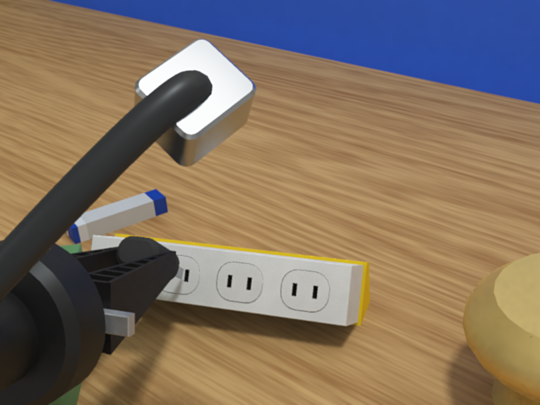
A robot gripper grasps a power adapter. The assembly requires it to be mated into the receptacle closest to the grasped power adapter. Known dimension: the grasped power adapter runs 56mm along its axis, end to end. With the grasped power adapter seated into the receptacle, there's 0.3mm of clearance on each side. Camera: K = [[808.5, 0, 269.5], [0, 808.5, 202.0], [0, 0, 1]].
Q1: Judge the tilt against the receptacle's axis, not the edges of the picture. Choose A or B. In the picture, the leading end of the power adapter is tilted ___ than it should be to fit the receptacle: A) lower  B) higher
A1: A

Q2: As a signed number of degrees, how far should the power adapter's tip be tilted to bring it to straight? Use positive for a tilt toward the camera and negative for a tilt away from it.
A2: +4°

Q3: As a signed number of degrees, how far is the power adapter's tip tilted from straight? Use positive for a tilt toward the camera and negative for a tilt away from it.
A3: -4°

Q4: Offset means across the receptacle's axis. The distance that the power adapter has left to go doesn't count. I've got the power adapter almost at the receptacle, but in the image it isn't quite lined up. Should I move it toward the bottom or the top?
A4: bottom

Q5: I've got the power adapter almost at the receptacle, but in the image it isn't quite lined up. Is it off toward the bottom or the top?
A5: top

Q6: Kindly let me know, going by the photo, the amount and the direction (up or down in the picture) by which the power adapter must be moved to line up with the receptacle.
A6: Down, 1.1 mm
